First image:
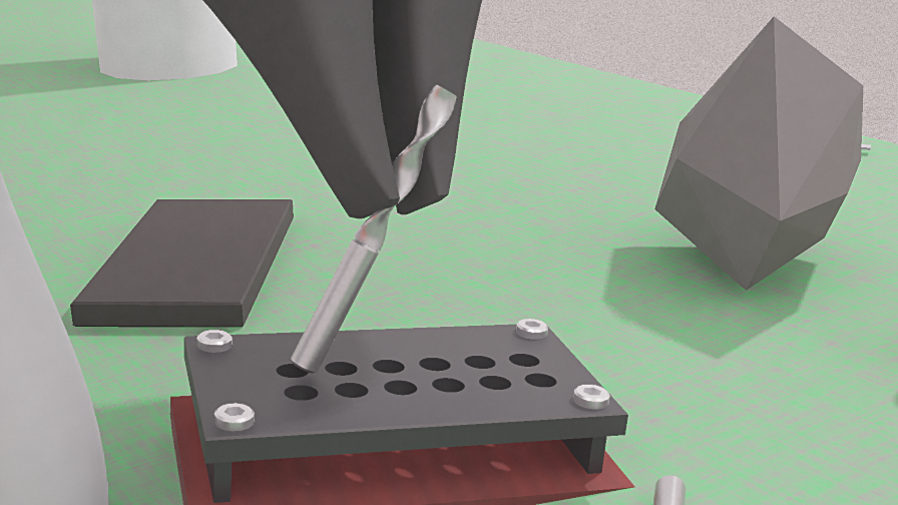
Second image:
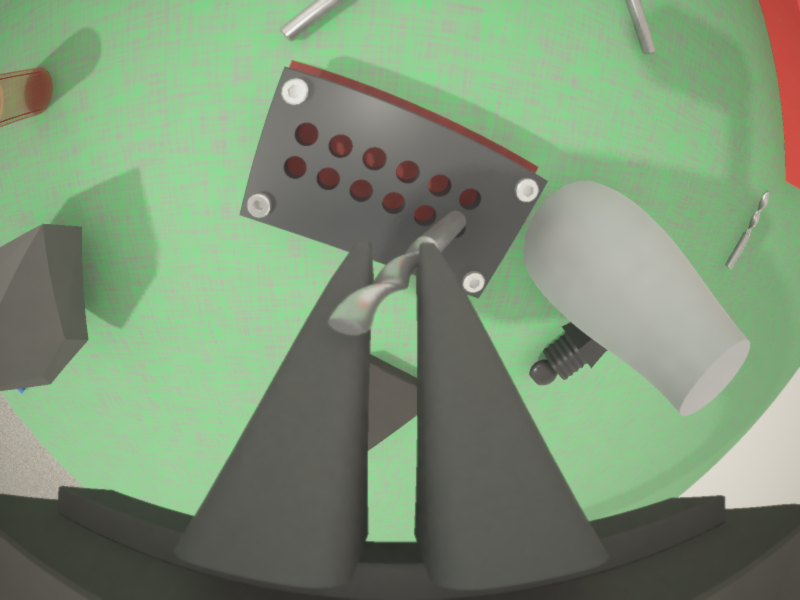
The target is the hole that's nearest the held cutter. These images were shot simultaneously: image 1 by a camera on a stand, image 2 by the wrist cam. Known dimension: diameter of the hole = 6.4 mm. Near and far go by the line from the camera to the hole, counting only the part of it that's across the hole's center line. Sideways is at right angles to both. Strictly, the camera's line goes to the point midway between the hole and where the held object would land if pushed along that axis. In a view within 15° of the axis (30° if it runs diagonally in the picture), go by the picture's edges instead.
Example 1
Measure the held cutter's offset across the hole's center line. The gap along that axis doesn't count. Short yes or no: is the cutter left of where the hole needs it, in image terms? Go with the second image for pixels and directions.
No

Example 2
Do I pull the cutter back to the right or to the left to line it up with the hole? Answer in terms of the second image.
left

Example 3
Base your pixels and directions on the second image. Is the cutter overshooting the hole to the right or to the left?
right

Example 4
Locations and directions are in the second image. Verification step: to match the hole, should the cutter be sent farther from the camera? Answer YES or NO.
YES

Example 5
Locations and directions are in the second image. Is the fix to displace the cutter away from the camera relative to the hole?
Yes

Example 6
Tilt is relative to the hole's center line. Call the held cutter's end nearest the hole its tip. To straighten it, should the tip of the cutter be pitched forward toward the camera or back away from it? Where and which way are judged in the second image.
The tip should be pitched forward toward the camera.

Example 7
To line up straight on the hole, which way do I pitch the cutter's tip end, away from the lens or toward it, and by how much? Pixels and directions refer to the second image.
Toward the lens, 18°

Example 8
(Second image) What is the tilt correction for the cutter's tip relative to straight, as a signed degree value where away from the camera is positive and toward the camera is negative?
-18°

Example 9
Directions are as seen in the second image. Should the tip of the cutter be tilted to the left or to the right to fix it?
The tip should be tilted to the left.

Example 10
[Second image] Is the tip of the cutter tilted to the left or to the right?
The tip is tilted to the right.
